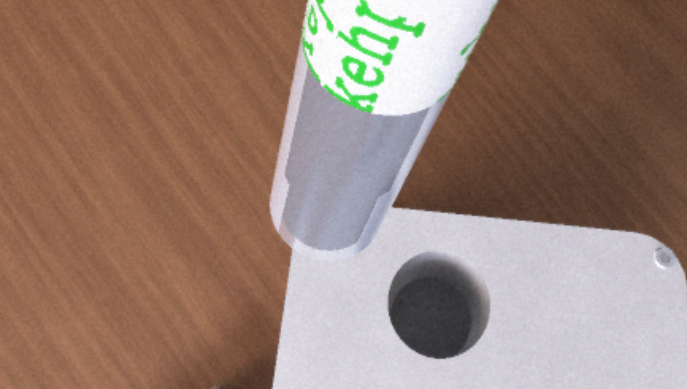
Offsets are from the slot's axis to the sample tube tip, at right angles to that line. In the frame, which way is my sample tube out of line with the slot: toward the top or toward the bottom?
top
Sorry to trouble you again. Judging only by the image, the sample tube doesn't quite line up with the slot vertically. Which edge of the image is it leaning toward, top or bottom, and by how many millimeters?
Top, 15.6 mm
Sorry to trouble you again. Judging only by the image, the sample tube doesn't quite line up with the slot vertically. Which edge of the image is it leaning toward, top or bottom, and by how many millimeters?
Top, 15.6 mm
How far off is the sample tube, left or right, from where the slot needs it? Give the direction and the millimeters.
24.0 mm left
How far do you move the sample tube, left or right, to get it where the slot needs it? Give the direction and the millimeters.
24.0 mm right
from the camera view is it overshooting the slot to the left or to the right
to the left
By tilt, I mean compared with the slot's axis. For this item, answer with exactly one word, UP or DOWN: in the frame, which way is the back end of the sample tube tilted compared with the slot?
UP
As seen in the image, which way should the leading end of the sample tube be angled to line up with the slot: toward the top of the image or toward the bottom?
top
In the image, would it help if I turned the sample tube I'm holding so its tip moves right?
Yes
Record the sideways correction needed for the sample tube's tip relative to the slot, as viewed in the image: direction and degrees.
Right, 12°
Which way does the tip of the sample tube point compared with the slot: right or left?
Left
